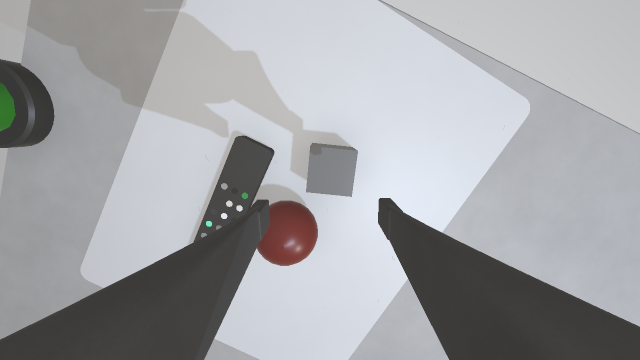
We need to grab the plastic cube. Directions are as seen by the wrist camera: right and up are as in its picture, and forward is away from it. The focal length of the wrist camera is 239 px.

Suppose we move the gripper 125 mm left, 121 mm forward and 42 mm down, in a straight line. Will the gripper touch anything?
Yes

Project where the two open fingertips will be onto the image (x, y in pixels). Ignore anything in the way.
(178, 235) and (236, 234)

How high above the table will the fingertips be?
26 mm
